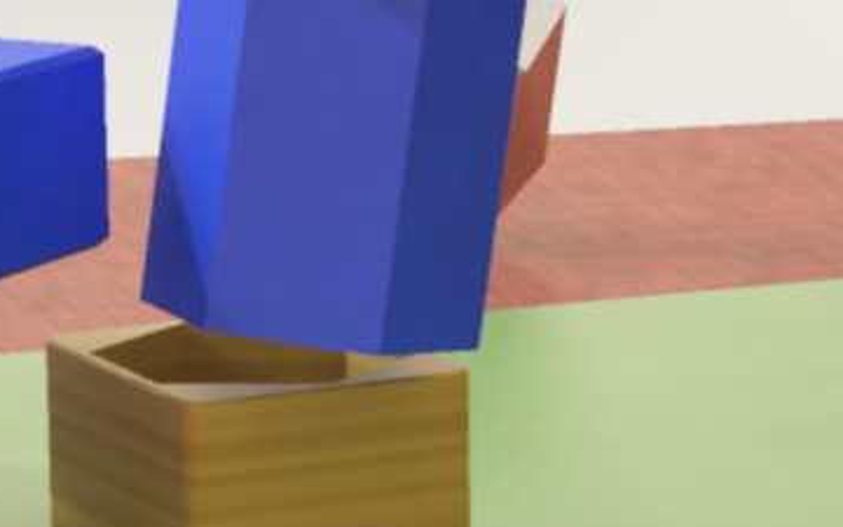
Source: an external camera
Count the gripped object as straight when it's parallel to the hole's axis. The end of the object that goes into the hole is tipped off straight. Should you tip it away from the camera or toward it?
away
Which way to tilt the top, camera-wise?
Toward the camera.
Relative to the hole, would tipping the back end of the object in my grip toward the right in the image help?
No
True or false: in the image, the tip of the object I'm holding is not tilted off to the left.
False
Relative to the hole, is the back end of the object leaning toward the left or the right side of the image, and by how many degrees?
Toward the right side, 8 degrees
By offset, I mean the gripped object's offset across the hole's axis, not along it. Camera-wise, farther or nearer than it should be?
Nearer
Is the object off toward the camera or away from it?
toward
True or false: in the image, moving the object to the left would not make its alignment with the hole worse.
True
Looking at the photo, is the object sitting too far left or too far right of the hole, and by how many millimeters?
Too far right, 6.1 mm
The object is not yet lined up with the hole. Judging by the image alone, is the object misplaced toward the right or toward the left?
Toward the right
